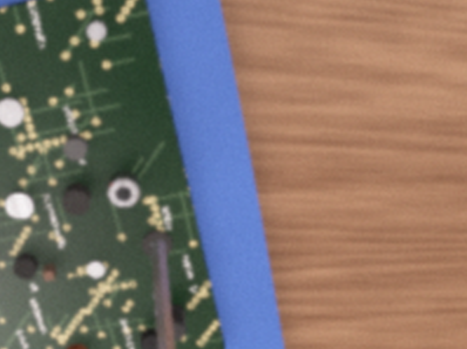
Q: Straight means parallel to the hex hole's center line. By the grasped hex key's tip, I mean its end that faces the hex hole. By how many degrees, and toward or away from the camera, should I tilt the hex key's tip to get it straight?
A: 10 degrees, away from the camera.

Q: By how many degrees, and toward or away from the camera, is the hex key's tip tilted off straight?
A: 10 degrees, toward the camera.

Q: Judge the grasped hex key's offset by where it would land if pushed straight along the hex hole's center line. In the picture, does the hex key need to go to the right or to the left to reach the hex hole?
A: It needs to go to the left.

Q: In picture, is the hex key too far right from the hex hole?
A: Yes

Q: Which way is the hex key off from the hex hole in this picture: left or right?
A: right

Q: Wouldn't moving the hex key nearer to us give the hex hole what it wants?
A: Yes

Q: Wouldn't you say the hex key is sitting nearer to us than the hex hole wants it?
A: No

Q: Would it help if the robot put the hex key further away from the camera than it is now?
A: No

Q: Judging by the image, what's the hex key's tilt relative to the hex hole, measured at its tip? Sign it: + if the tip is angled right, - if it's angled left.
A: -4°
